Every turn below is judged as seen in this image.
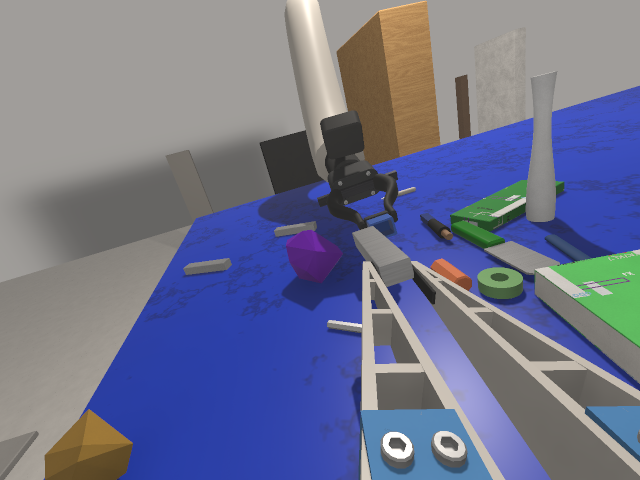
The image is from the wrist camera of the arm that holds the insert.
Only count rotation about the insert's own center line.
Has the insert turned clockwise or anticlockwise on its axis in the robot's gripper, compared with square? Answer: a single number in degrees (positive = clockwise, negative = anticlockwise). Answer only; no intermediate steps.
-17.4
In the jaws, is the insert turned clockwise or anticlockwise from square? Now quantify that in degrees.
anticlockwise, 17.4°
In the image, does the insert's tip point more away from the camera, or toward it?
away
